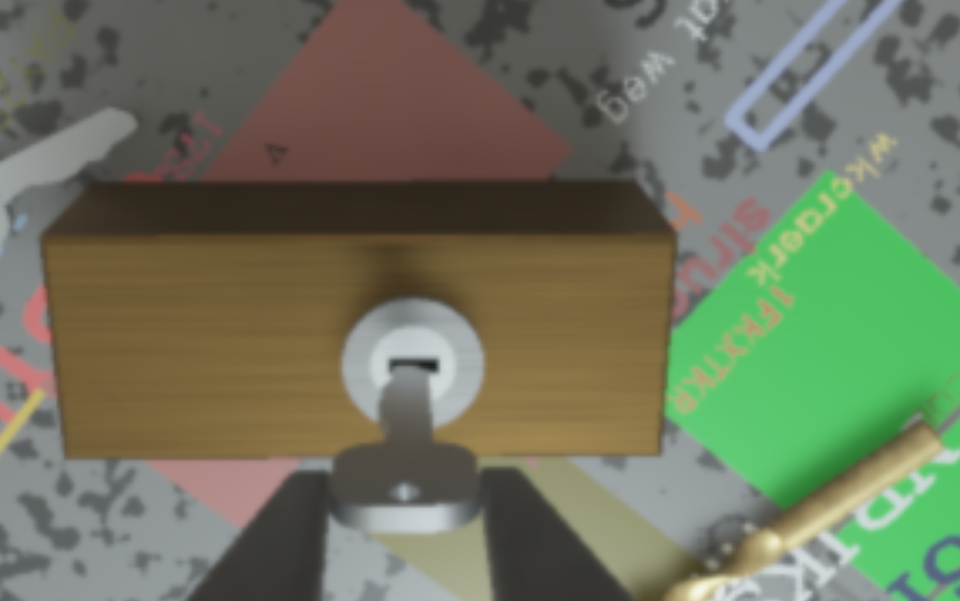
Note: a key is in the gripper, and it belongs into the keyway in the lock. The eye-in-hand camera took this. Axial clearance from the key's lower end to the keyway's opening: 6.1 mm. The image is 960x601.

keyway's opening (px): (413, 366)
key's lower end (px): (403, 373)
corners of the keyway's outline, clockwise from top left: (387, 358), (439, 357), (439, 374), (387, 374)
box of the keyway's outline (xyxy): [387, 357, 439, 374]
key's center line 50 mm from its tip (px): (405, 515)
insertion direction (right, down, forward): [-0.03, -0.36, 0.93]
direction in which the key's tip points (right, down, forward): [-0.02, -0.36, 0.93]
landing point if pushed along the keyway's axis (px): (403, 359)

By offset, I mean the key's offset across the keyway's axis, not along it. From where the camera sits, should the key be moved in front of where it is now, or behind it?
behind

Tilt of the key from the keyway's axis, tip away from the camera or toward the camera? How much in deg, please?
0°
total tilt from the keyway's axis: 0°
